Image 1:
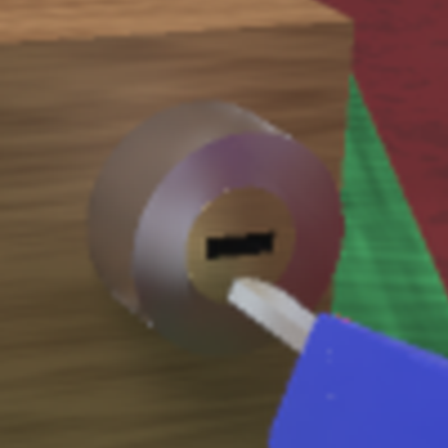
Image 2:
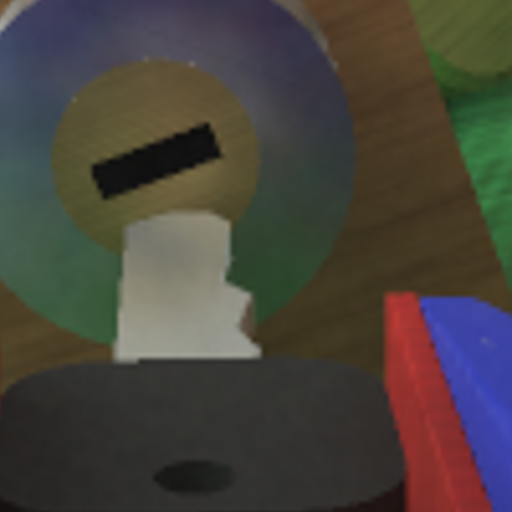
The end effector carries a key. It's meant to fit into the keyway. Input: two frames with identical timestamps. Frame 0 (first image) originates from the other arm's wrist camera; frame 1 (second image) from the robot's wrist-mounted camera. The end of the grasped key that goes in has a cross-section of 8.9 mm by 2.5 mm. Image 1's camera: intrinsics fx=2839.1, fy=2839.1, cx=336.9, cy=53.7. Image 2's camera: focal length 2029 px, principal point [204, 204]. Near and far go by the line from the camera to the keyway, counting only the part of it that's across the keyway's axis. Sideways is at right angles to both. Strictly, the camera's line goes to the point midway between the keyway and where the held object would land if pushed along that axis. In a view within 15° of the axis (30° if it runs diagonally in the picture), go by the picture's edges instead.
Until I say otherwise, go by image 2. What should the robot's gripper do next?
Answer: Twist the key 20 deg anticlockwise, as seen from its tail end. Move the key 2.5 mm to the left and 4.4 mm nearer to the camera. Then guide it straight in.

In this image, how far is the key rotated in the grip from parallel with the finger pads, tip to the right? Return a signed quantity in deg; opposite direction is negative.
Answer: 0

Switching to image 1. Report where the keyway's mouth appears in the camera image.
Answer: [240, 245]

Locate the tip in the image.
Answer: [251, 289]

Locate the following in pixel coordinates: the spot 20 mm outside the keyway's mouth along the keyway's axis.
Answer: [317, 300]

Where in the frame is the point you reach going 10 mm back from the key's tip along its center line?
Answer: [289, 317]

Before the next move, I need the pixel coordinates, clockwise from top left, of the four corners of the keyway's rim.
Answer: [206, 237], [274, 231], [273, 252], [205, 259]

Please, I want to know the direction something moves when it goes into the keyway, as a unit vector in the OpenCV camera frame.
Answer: [-0.48, -0.26, 0.84]

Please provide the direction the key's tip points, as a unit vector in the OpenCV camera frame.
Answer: [-0.48, -0.26, 0.84]

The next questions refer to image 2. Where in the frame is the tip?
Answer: [190, 228]

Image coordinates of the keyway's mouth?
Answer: [155, 161]

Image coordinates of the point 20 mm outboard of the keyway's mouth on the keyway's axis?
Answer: [152, 243]

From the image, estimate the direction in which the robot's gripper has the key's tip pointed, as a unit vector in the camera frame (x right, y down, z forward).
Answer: [-0.01, -0.27, 0.96]

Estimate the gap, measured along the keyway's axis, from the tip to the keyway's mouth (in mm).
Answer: 2.2 mm

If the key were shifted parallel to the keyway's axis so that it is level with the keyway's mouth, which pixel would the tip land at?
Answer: [190, 220]

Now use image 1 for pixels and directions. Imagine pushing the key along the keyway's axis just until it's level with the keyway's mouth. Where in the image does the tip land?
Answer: [243, 283]

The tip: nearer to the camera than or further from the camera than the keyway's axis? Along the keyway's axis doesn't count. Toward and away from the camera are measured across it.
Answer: Further

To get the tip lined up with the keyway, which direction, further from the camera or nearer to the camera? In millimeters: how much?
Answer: Nearer, 3.6 mm
